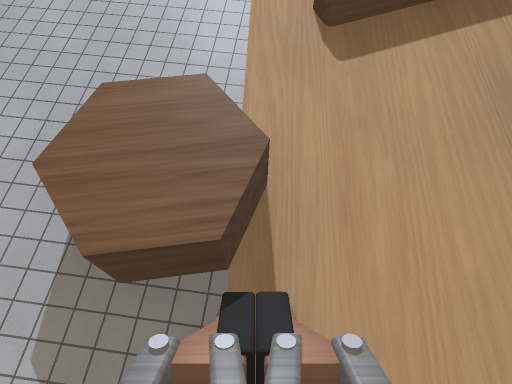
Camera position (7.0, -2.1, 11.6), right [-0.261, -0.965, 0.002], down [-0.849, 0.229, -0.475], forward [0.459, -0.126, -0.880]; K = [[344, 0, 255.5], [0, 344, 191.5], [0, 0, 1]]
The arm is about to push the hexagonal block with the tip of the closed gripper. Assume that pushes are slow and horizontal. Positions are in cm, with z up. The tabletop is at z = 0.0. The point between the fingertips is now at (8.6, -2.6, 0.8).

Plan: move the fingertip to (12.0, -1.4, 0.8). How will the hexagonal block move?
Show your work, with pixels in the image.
The push goes from (255, 315) to (196, 223).
In the image, it goes mostly up.
The center of mass is at (164, 175). Projected to the push's height, it's at (168, 185).
The push's line passes through the center of mass.
Pushing up, through the center of mass, slides it with almost no turn.
Answer: It slides along with almost no turn.

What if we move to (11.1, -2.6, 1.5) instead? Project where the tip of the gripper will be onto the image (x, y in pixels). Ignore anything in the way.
(234, 229)
